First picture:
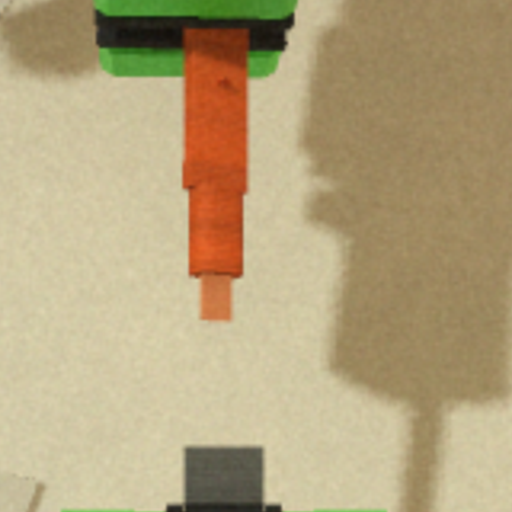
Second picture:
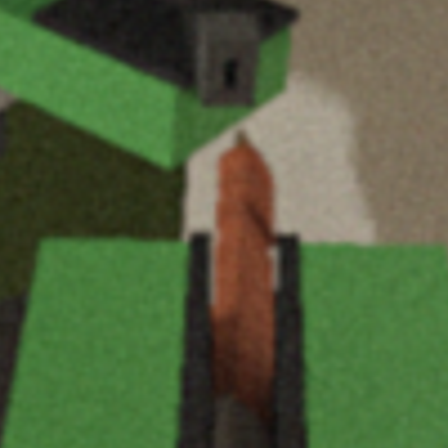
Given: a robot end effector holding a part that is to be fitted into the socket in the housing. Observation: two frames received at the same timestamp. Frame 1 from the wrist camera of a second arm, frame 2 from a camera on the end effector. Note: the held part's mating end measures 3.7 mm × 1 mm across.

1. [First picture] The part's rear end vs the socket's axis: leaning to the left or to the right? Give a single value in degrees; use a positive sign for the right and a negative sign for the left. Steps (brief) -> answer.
Leading end at (216, 320)
30 mm back along its center line: (215, 75)
If it were straight, that would be at (216, 89)
The difference has a component of 0.7 px to the left
At about 8.18 px/mm, that's 0.7 / 8.18 = 0.1 mm
Its rear end leans asin(0.1 / 30) = 0° that way
So: 0
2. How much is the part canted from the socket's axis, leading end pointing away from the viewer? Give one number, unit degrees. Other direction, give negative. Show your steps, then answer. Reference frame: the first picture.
Leading end at (216, 320)
30 mm back along its center line: (215, 75)
If it were straight, that would be at (216, 89)
The difference has a component of 16.3 px toward the viewer
At about 3.91 px/mm, that's 16.3 / 3.91 = 4.2 mm
Its rear end leans asin(4.2 / 30) = 8° that way, so its leading end points away from the viewer
So: +8
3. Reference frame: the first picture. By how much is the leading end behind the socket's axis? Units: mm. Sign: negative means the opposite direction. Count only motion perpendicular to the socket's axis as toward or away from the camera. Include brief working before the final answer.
The first picture: leading end at (216, 320), socket at (224, 451)
The second picture: leading end at (246, 142), socket at (231, 74)
Let g be the gap along the axis, d the offset away from the first picture's camera, and s the offset to the right in the first picture
s ≈ -0.9 mm
In the first picture it looks 15.0 mm out along the axis: 0.99 g - 0.17 d = 15.0
In the second picture it looks -0.2 mm across the axis (right is positive): 0.96 d - 0.27 s = -0.2
Solving: g = 15.1 mm, d = -0.5 mm
So: -0.5
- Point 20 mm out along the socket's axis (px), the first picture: (224, 281)
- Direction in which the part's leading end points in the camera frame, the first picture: [0.00, 1.00, -0.09]
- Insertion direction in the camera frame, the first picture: [0.00, 0.97, -0.23]
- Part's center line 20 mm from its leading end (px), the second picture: (245, 262)
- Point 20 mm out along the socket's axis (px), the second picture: (256, 177)
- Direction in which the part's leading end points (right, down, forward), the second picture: [0.02, -0.49, 0.87]
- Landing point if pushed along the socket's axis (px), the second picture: (227, 67)
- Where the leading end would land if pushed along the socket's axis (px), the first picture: (216, 450)
